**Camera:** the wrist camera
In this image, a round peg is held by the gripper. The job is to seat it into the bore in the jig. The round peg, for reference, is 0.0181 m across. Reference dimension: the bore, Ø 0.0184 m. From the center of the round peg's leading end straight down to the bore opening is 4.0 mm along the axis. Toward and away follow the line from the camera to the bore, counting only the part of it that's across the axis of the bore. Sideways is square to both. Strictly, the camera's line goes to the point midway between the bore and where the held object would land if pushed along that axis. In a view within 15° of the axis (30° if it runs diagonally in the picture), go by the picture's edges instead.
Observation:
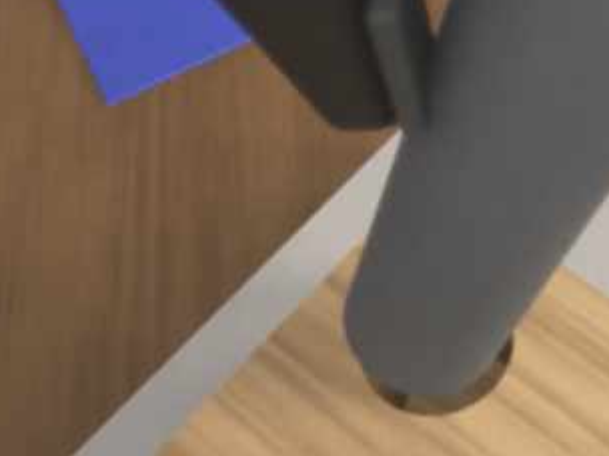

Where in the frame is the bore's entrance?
(436, 341)

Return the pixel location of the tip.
(420, 326)

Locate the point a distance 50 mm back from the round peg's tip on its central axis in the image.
(558, 56)

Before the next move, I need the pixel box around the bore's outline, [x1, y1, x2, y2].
[359, 271, 514, 416]

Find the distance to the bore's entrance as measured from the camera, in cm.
12.4 cm

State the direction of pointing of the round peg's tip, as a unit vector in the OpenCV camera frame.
[-0.33, 0.47, 0.82]

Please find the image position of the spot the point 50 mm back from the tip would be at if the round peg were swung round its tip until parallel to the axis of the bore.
(302, 57)

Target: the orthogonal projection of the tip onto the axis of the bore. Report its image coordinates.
(431, 328)

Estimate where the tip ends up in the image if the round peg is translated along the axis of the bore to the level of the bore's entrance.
(426, 339)

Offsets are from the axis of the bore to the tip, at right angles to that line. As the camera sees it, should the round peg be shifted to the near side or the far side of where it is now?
the near side

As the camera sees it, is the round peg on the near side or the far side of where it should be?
the far side
